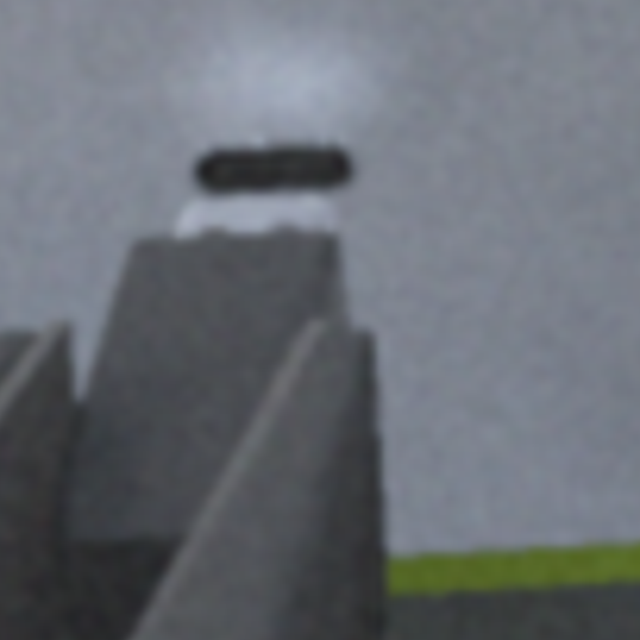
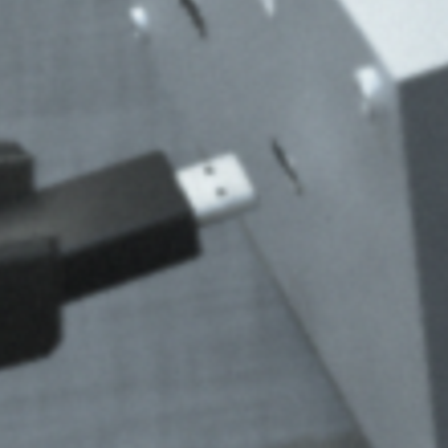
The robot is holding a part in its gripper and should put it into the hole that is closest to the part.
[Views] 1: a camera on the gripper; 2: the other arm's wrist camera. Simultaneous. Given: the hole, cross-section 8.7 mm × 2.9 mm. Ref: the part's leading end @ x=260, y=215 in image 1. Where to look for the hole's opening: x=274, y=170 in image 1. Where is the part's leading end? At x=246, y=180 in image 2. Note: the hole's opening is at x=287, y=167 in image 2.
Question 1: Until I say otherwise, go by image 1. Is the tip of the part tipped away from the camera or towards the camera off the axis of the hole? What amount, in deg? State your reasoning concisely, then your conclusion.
If it were straight, the part would be seen about 34° from end-on
It's seen about 34° from end-on
Its tail end leans 34 - 34 = 0°
So: 0 deg

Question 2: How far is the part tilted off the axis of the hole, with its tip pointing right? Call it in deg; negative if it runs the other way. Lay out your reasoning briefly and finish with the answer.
Tip at x=260, y=215
20 mm back along its center line: x=204, y=439
If it were straight, that would be at x=204, y=439
The difference has a component of 0.0 px right
At about 21.04 px/mm, that's 0.0 / 21.04 = 0.0 mm
Its tail end leans asin(0.0 / 20) = 0° that way
So: 0

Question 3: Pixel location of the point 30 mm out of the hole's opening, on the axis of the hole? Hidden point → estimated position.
x=190, y=510

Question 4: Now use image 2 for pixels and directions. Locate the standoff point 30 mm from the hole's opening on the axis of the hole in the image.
x=11, y=262

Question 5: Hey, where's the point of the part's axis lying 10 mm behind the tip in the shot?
x=155, y=211

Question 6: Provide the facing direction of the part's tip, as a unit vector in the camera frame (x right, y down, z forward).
[0.90, -0.31, 0.29]

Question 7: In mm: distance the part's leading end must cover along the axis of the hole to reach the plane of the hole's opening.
4.5 mm

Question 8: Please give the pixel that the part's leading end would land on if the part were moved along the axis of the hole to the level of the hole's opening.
x=286, y=166

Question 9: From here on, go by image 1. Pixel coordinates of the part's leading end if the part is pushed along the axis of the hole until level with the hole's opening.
x=271, y=170
